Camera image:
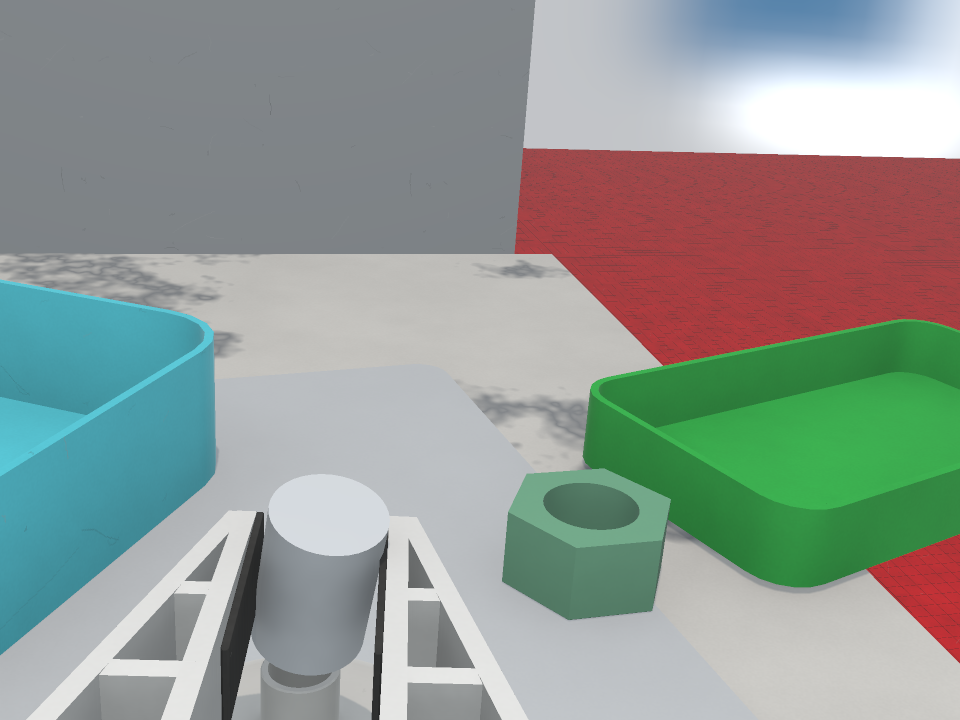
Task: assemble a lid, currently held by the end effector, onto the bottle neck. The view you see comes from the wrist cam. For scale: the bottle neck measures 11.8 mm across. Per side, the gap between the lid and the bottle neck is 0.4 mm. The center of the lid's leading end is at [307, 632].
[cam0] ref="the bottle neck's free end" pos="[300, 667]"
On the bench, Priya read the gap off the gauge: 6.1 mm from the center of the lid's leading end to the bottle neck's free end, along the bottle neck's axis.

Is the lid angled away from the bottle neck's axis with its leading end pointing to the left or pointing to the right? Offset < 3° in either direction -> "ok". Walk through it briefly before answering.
Leading end at [307, 632]
20 mm back along its center line: [326, 531]
If it were straight, that would be at [309, 512]
The difference has a component of 16.9 px to the right
At about 7.26 px/mm, that's 16.9 / 7.26 = 2.3 mm
Its top leans asin(2.3 / 20) = 7° that way, so its leading end points to the left
So: Left

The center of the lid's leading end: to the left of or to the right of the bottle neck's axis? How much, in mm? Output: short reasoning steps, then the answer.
Leading end at [307, 632], bottle neck at [300, 667]
Gap along the axis ≈ 6.1 mm
Pushed straight on, it lands at [307, 666]
Its miss has a component of 6.4 px to the right
Scale that way ≈ 6.8 px/mm
Offset = 6.4 / 6.8 = 0.9 mm
So: 0.9 mm right

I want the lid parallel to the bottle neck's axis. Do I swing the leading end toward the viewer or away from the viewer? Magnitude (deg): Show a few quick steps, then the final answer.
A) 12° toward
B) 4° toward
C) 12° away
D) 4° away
Leading end at [307, 632]
20 mm back along its center line: [326, 531]
If it were straight, that would be at [309, 512]
The difference has a component of 15.2 px toward the viewer
At about 3.6 px/mm, that's 15.2 / 3.6 = 4.2 mm
Its top leans asin(4.2 / 20) = 12° that way, so its leading end points away from the viewer
So: A

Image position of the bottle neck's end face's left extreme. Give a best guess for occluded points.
[260, 668]

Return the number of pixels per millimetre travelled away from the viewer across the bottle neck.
4.2

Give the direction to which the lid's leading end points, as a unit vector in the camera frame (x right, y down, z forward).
[-0.21, 0.82, 0.53]
